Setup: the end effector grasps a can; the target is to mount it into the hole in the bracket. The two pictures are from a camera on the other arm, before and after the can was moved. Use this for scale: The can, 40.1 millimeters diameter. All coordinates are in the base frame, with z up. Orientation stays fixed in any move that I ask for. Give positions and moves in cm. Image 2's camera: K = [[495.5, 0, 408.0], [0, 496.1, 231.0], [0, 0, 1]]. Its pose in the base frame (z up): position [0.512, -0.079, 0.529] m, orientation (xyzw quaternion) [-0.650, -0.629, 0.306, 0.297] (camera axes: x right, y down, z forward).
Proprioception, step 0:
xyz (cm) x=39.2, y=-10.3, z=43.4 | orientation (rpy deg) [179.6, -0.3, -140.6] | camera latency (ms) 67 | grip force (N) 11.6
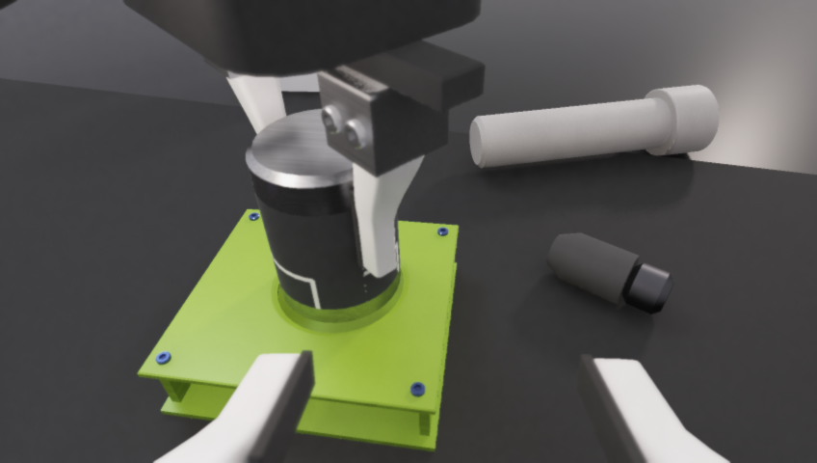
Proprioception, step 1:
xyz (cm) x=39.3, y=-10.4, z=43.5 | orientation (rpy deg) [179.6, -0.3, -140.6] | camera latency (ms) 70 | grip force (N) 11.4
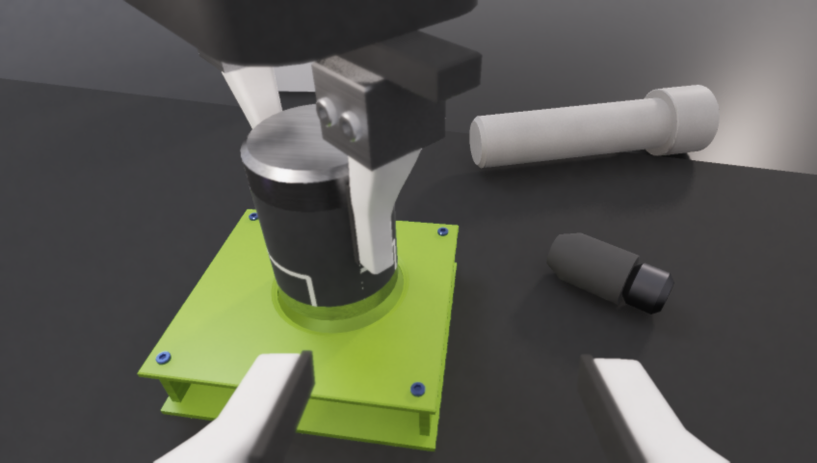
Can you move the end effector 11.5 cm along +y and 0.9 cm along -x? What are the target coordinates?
x=38.4, y=1.1, z=43.5
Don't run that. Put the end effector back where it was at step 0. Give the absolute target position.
x=39.2, y=-10.3, z=43.4
